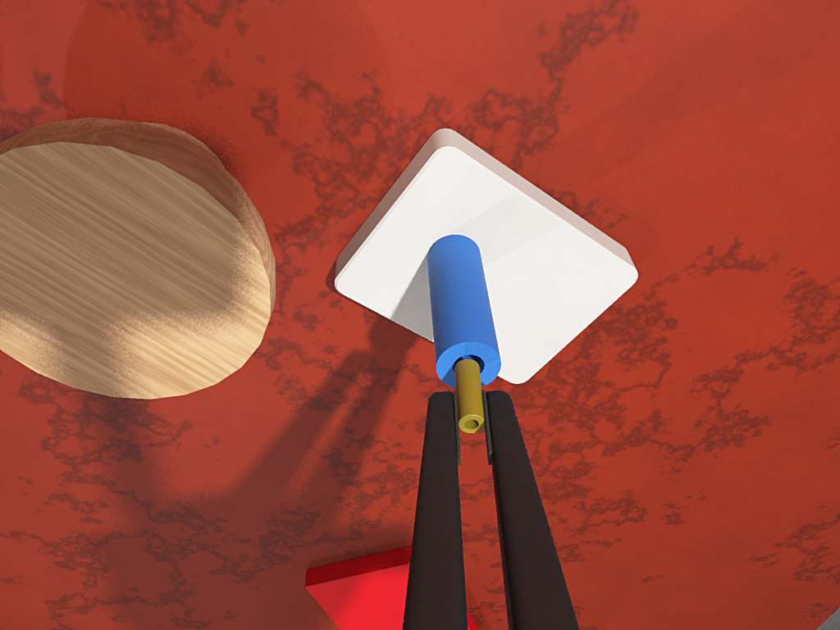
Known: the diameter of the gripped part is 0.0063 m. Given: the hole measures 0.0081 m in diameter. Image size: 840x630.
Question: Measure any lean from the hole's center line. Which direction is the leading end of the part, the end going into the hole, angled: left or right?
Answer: right
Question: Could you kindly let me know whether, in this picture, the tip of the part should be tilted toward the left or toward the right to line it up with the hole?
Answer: The tip should be tilted toward the left.
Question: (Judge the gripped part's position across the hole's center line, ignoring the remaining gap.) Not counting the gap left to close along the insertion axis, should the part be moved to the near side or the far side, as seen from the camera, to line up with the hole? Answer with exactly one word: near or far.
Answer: far
